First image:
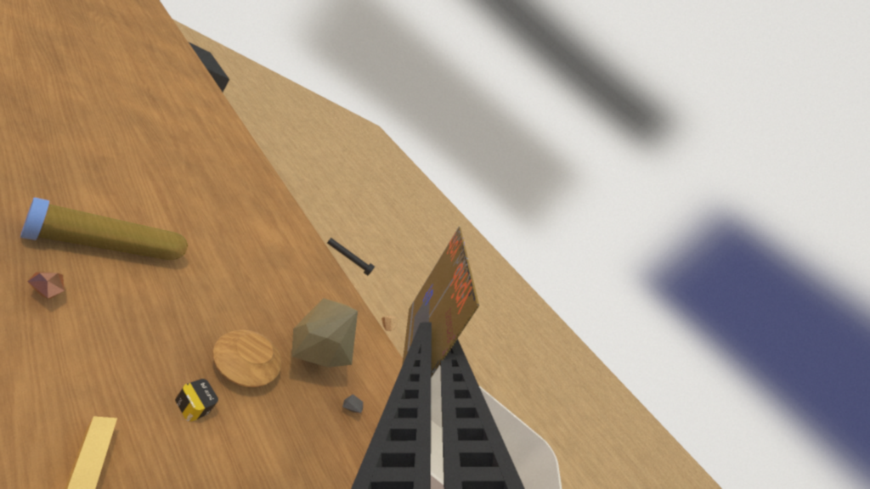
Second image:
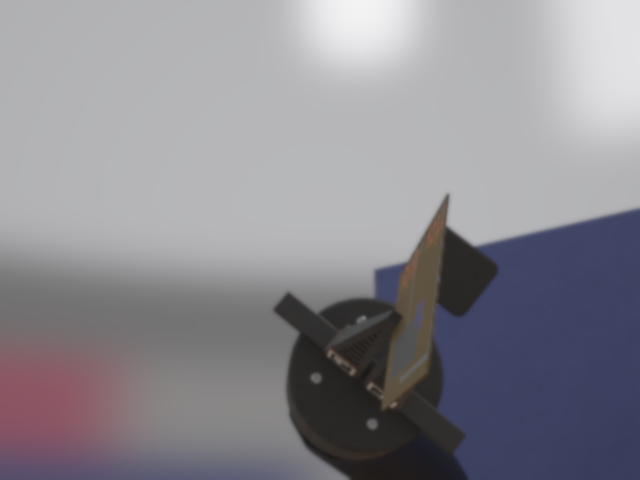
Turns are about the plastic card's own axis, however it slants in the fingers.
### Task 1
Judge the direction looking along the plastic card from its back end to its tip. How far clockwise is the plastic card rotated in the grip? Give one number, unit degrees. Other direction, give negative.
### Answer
29

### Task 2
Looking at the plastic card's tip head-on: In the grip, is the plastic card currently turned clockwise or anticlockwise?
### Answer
Anticlockwise

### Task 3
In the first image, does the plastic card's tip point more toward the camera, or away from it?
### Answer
Away

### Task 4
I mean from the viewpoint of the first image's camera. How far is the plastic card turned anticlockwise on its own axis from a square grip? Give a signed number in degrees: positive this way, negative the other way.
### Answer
-29

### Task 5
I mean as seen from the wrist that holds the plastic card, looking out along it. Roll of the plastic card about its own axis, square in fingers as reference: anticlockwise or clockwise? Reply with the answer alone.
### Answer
Clockwise
